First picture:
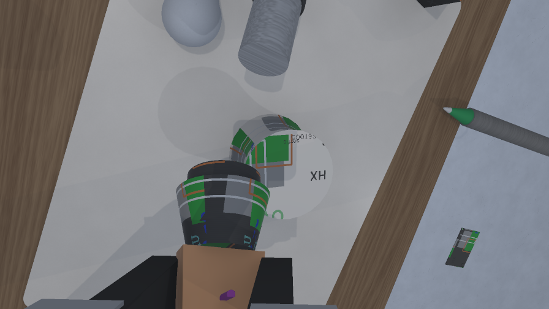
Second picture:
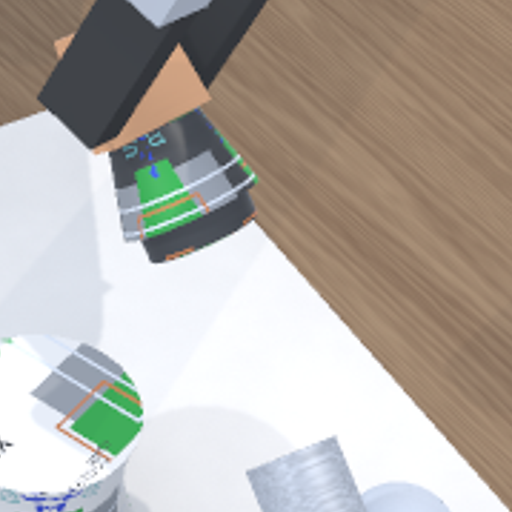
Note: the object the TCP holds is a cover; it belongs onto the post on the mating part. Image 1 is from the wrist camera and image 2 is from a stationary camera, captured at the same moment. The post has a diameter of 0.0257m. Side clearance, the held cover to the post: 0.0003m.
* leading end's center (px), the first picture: [224, 177]
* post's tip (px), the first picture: [263, 60]
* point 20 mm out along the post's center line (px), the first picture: [254, 94]
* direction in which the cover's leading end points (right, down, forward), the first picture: [-0.03, -0.87, 0.49]
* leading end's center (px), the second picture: [204, 238]
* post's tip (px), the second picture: [290, 453]
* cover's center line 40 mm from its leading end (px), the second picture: [142, 104]
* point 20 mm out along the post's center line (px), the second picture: [261, 383]
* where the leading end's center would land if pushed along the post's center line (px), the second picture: [293, 452]
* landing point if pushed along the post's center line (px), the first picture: [255, 62]

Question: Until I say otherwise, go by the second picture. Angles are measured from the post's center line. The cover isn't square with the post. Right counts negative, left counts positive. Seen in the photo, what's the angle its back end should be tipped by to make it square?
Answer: -2°

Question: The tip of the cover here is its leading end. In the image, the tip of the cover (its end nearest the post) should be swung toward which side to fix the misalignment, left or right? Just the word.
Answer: left

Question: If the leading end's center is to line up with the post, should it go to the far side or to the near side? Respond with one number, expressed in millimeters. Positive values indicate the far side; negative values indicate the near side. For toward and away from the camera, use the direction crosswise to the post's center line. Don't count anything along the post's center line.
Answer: -4.7

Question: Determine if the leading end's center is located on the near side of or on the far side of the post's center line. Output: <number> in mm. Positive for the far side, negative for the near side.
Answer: +4.7

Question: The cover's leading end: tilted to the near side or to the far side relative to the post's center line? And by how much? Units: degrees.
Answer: far side, 15 degrees

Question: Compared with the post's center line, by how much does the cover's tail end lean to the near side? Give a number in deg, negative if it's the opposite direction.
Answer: +15

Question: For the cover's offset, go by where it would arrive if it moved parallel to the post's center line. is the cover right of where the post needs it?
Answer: yes

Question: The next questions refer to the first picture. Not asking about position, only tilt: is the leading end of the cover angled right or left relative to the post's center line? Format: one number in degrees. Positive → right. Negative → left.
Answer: -11

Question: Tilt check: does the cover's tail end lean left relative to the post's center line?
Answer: no

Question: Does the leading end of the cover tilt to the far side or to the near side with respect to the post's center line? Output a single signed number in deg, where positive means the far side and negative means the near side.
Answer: +10
